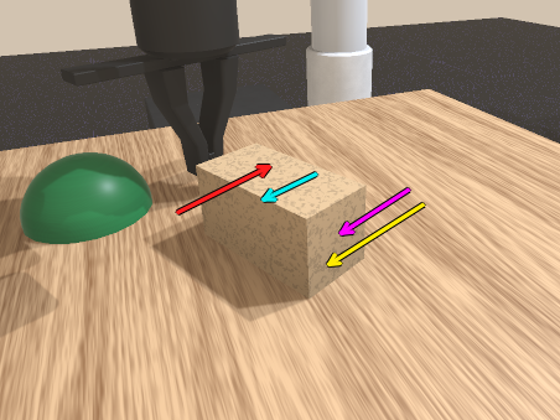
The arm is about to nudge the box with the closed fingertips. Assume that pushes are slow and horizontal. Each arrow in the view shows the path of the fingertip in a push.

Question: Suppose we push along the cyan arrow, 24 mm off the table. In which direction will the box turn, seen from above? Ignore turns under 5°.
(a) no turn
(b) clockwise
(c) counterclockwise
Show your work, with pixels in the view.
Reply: The push goes from (315, 174) to (263, 199).
In the view, it goes mostly left.
The center of mass is at (279, 211). Projected to the push's height, it's at (279, 205).
The push's line passes above the center of mass.
Pushing left, above the center of mass, turns it counterclockwise.
Answer: c
